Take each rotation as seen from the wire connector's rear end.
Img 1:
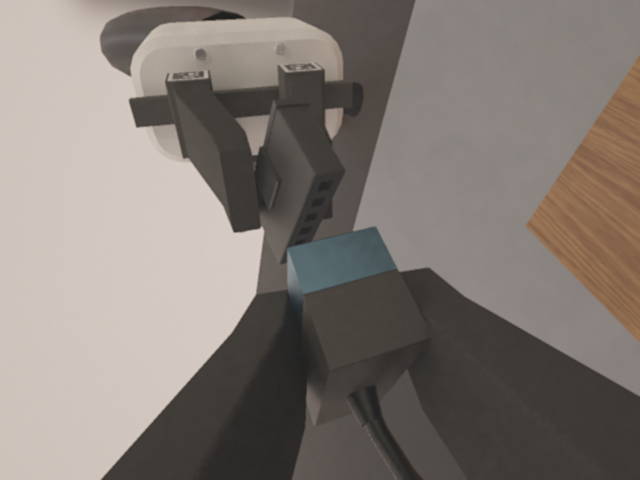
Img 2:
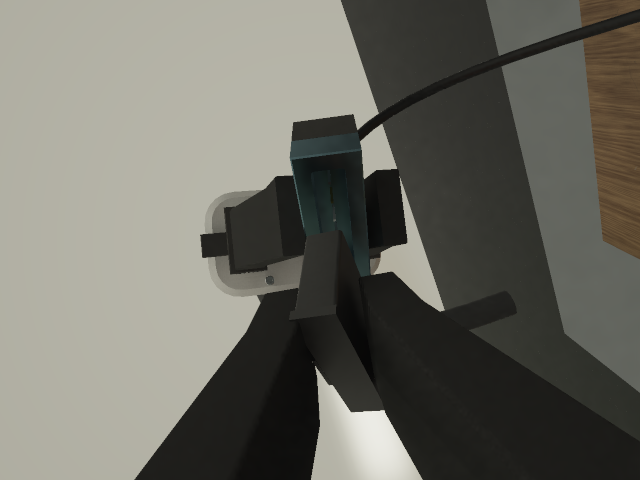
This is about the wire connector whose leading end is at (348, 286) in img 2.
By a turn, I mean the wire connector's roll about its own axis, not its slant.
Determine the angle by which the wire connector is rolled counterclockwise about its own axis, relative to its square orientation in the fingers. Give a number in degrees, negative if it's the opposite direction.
+12
